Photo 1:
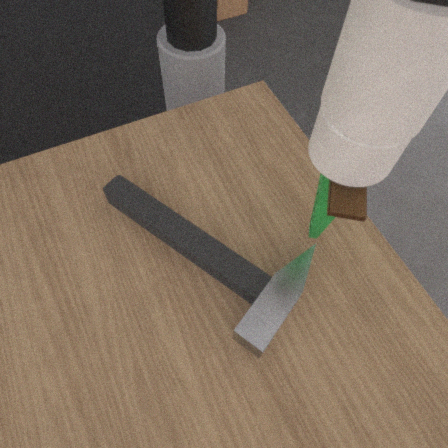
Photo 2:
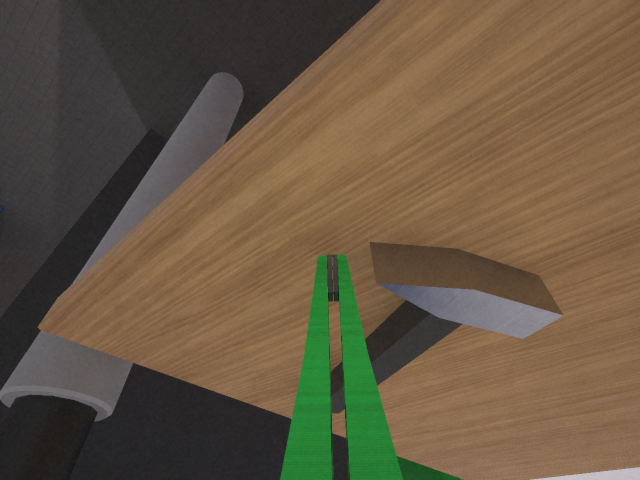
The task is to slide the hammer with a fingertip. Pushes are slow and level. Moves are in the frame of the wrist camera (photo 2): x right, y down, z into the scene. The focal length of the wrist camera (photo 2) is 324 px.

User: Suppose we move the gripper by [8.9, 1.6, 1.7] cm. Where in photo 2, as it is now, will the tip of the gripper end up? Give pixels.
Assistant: [489, 285]

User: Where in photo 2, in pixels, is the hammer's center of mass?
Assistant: [460, 300]

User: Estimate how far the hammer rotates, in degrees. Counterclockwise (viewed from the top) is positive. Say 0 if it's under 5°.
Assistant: -37

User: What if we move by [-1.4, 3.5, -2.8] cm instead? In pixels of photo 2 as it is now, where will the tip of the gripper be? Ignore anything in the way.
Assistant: [301, 344]
